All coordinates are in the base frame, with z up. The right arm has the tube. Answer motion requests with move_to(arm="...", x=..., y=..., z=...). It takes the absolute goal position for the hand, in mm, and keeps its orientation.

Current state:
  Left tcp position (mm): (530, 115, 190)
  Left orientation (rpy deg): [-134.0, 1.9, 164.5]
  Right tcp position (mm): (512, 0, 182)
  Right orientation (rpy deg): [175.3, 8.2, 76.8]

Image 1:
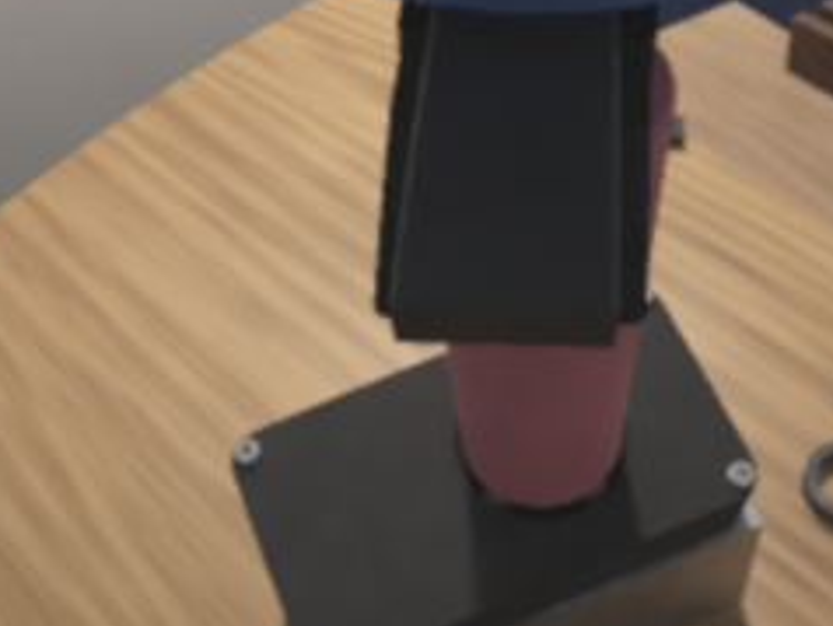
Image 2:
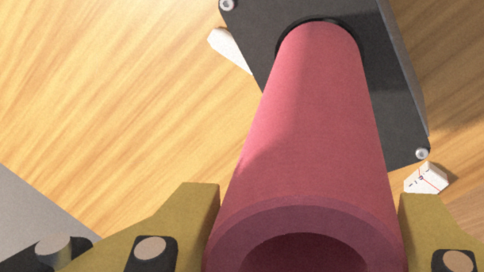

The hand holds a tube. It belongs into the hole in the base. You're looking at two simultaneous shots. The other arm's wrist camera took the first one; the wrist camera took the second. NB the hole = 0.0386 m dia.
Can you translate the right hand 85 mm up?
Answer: move_to(arm="right", x=512, y=0, z=267)
